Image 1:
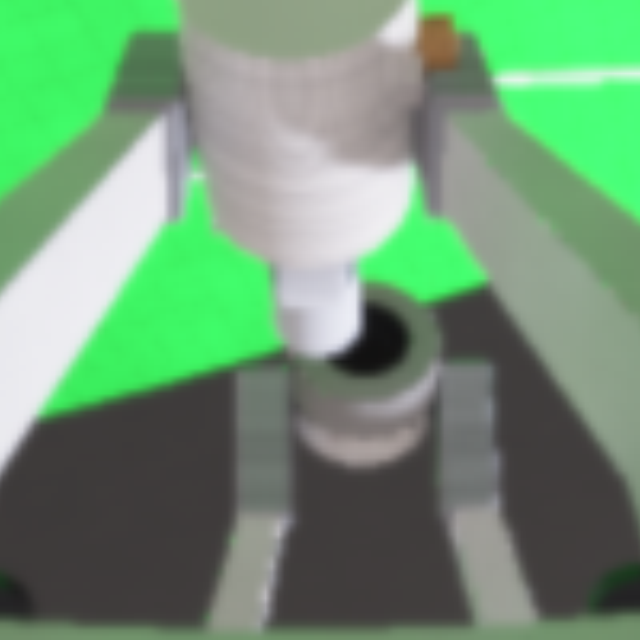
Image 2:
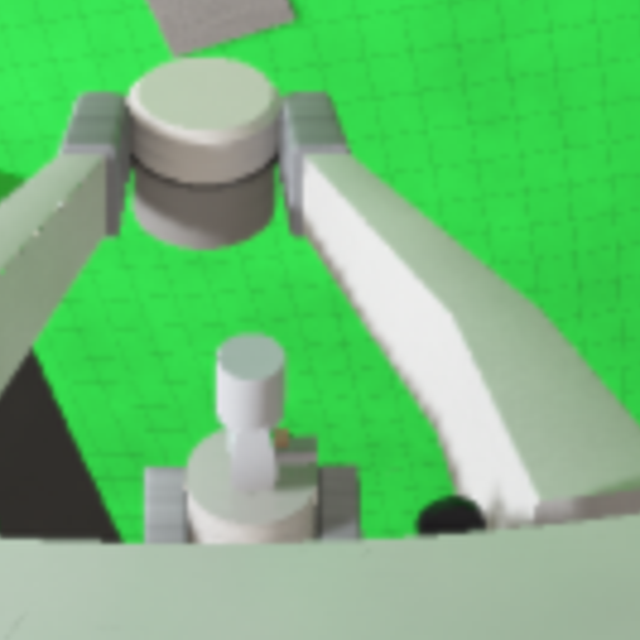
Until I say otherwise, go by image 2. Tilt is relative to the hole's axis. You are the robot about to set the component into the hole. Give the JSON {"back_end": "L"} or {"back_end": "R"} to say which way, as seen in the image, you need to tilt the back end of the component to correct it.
{"back_end": "L"}

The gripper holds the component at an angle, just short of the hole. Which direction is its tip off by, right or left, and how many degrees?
Left, 2 degrees

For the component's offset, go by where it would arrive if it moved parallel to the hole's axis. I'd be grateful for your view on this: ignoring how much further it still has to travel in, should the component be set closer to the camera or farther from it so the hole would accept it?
farther

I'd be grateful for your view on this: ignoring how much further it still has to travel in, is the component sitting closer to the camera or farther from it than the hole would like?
closer

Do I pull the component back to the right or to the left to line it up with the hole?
left
